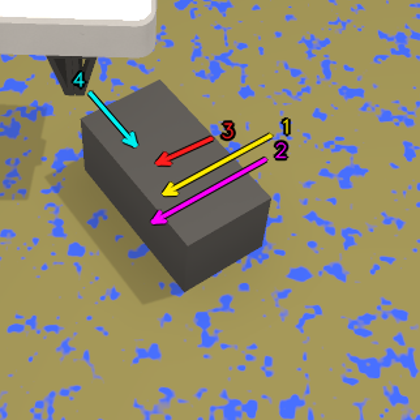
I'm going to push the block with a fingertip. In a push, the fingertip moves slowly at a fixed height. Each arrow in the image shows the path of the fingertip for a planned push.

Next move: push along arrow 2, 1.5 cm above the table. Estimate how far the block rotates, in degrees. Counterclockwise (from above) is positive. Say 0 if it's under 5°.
-39
